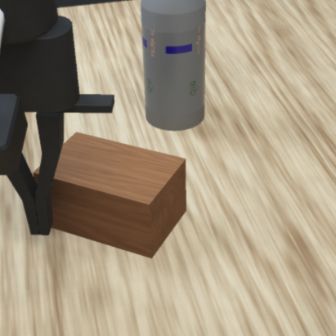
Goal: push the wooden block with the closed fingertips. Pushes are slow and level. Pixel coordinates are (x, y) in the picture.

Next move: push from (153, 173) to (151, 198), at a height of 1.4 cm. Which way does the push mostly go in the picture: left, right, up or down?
down

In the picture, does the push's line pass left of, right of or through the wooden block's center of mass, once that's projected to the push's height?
Right of it

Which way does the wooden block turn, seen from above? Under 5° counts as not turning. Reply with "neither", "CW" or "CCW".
CW
